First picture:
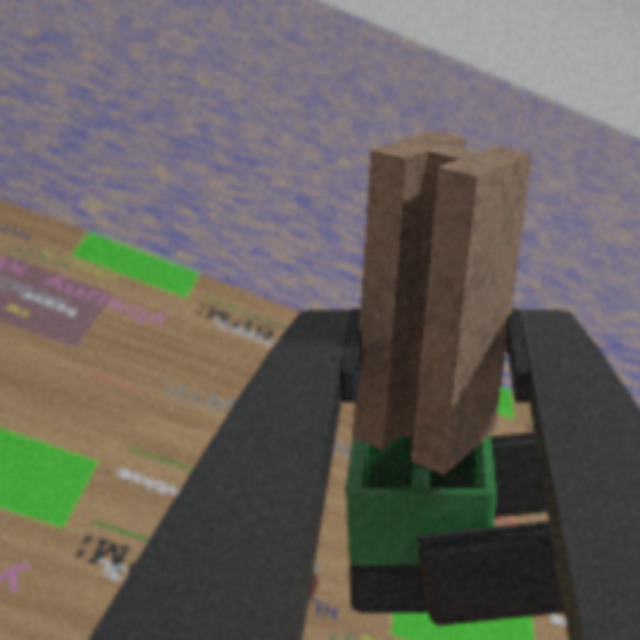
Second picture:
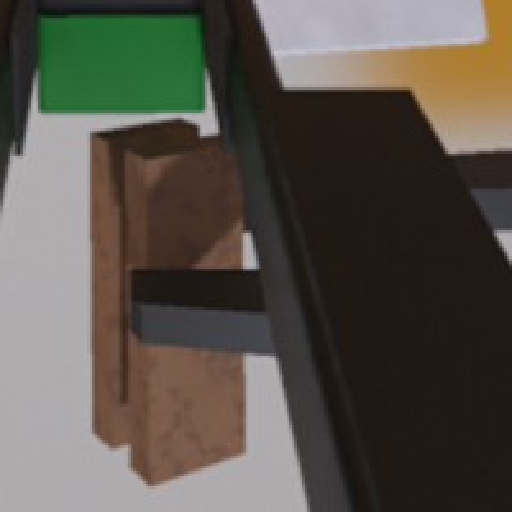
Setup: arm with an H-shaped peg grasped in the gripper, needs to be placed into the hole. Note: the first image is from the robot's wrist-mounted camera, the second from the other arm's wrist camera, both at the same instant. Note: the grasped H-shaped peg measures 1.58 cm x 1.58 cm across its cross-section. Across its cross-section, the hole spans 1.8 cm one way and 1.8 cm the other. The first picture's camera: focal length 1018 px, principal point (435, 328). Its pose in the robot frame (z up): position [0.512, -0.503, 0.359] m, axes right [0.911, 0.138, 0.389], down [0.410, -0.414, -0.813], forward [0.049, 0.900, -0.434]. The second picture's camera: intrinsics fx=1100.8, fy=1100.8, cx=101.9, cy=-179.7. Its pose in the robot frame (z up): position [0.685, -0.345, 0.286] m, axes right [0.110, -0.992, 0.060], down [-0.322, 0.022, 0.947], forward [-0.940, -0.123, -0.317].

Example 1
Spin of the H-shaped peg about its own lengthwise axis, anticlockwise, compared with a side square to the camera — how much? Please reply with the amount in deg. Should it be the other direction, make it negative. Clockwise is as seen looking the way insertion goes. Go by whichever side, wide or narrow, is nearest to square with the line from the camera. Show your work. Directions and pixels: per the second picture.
Across its tip, its midline runs from (116, 145) to (209, 129)
Square to the camera, that would run from (108, 137) to (219, 137)
So it's rolled about 33° clockwise
Final answer: -33

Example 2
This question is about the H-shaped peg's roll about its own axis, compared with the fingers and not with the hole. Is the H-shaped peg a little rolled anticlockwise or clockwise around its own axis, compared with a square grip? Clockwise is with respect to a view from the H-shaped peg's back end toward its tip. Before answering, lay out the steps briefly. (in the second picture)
Across its tip, its midline runs from (116, 145) to (209, 129)
Square in the fingers, that would run from (108, 137) to (219, 136)
So it's rolled about 31° clockwise
Final answer: clockwise

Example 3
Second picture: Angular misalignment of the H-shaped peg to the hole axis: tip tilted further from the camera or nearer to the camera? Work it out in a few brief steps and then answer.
Tip at (164, 137)
30 mm back along its center line: (166, 348)
If it were straight, that would be at (165, 339)
The difference has a component of 10.4 px nearer to the camera
At about 3.85 px/mm, that's 10.4 / 3.85 = 2.7 mm
Its back end leans asin(2.7 / 30) = 5° that way, so its tip points further from the camera
Final answer: further

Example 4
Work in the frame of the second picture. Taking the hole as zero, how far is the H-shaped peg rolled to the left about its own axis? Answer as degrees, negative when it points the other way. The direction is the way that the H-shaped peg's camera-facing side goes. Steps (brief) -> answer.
Across its tip, its midline runs from (116, 145) to (209, 129)
Matched to the hole, that would run from (108, 137) to (219, 136)
So it's rolled about 31° to the right
Final answer: -31

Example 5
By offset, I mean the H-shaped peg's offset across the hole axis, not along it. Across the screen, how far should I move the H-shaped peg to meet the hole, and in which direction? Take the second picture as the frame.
6.0 mm to the left

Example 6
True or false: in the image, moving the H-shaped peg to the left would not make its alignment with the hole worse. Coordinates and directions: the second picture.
True

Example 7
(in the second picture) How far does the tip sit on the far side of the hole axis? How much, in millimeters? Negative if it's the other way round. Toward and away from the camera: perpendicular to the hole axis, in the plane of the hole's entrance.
-0.6
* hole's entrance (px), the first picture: (421, 453)
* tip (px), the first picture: (425, 433)
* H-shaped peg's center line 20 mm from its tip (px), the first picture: (437, 311)
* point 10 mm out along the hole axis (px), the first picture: (420, 397)
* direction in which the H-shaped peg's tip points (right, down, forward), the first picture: [-0.09, 0.90, 0.42]
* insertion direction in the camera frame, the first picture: [0.00, 0.91, 0.42]
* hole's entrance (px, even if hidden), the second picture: (121, 86)
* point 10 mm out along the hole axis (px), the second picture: (122, 154)
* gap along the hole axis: 7.2 mm
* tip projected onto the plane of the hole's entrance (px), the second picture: (163, 87)
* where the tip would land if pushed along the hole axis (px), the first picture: (425, 474)

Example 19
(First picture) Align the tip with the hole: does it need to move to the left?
yes

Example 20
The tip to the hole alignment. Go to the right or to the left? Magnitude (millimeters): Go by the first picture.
left, 0.6 mm

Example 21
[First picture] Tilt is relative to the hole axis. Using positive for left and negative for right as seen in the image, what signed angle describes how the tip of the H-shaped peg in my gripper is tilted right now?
5°

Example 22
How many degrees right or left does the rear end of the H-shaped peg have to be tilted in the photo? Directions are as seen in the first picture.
5° left.
